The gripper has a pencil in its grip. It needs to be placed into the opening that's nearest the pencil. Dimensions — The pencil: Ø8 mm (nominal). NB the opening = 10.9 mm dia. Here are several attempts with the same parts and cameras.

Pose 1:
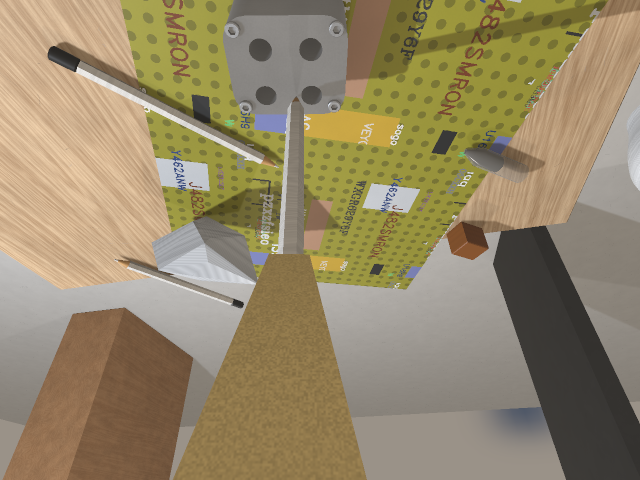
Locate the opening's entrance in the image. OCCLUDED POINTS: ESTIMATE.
[311, 95]

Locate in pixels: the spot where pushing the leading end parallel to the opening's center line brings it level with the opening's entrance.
[296, 95]

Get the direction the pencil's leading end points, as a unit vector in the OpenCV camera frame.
[-0.02, -0.70, 0.72]

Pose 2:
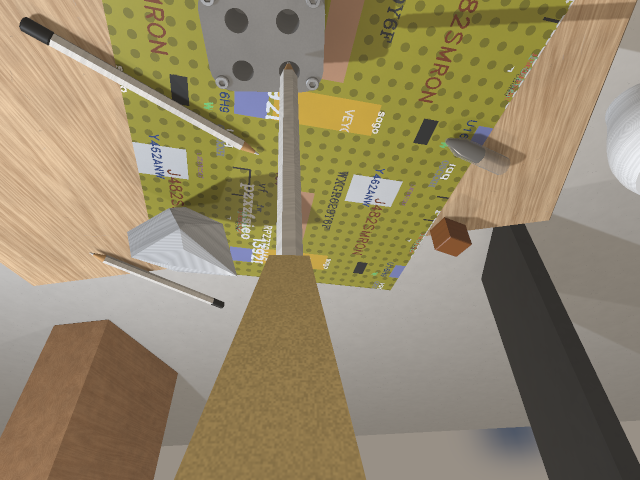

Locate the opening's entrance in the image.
[289, 71]

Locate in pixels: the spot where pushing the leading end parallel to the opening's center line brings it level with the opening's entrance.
[289, 55]

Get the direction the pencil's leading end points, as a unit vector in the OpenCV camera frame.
[-0.05, -0.78, 0.62]

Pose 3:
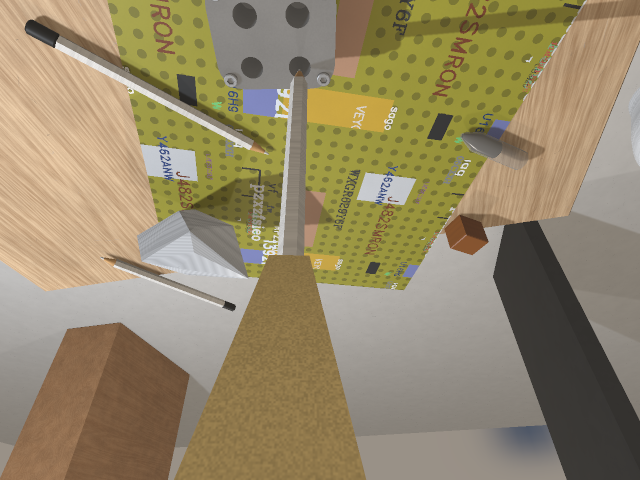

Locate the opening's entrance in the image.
[299, 67]

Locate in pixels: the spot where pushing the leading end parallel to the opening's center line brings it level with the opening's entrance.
[299, 67]

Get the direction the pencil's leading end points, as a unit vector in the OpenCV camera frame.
[-0.01, -0.77, 0.64]

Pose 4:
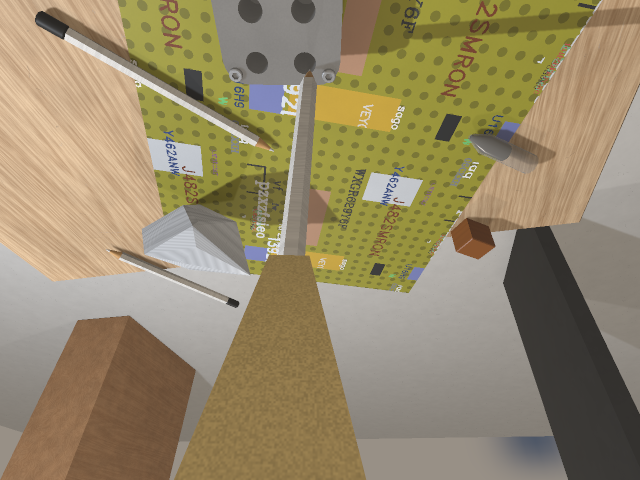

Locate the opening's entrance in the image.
[304, 63]

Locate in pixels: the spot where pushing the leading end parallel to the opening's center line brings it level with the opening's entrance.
[310, 68]

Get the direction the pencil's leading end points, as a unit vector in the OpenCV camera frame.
[0.04, -0.77, 0.64]

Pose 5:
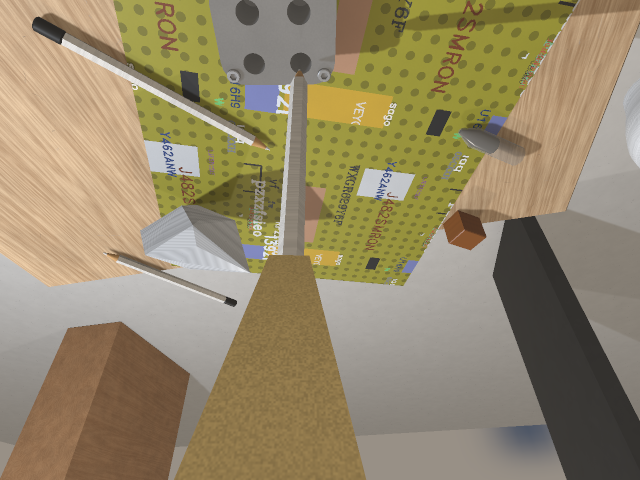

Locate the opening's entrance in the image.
[300, 63]

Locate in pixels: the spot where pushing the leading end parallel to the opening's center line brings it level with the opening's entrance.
[300, 61]

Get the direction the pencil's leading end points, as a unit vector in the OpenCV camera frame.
[-0.01, -0.77, 0.64]

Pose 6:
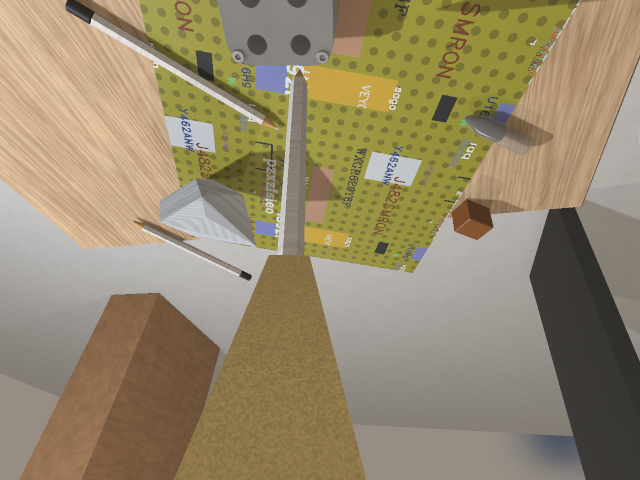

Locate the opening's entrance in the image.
[300, 45]

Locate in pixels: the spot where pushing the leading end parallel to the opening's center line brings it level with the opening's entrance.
[306, 45]

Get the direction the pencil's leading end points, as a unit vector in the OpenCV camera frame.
[-0.01, -0.77, 0.64]

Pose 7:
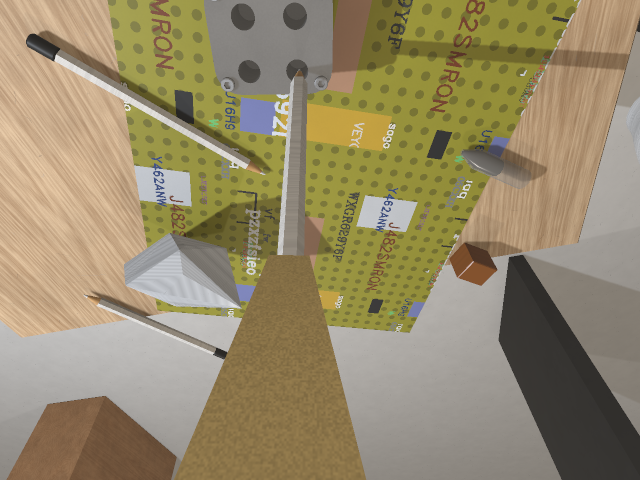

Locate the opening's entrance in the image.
[297, 71]

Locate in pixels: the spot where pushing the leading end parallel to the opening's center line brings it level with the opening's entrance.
[299, 69]

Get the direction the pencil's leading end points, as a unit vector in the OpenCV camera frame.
[-0.01, -0.77, 0.64]
